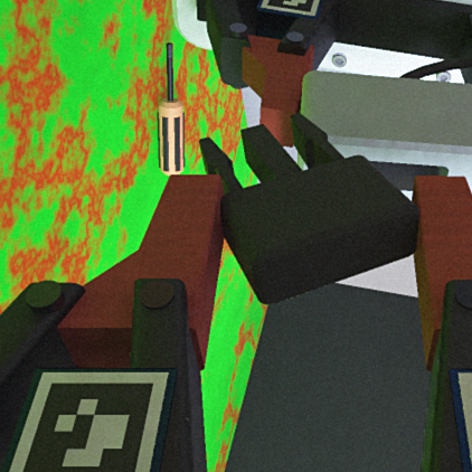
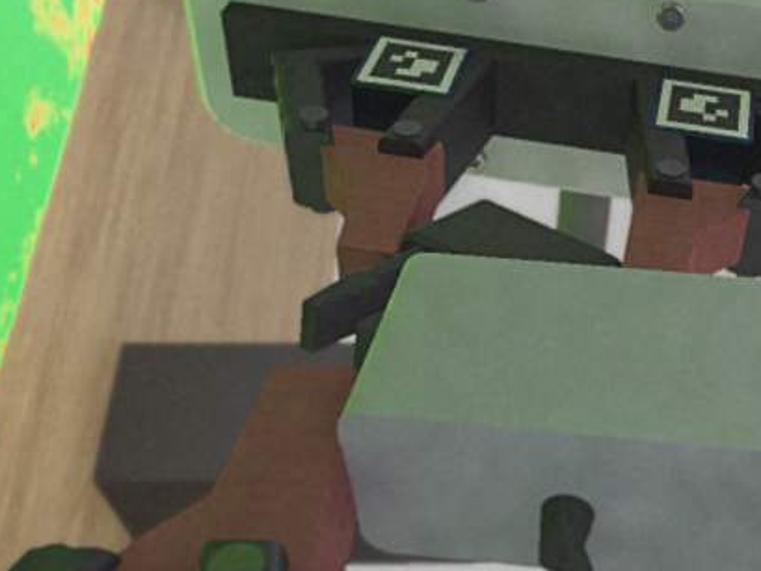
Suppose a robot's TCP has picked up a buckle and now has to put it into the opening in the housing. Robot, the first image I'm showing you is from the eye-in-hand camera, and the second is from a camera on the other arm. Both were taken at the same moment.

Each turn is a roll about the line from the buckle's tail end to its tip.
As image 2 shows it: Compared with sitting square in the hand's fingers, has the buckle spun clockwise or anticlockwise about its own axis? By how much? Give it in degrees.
5° clockwise
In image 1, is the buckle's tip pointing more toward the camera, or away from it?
Away
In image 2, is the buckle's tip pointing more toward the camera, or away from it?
Toward
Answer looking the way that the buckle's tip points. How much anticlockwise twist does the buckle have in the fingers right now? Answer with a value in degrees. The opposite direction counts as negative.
+5
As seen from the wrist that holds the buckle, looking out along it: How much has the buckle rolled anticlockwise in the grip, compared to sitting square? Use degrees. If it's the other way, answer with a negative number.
+5
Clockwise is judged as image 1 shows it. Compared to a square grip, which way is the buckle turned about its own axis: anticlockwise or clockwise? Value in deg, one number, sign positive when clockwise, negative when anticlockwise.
-5
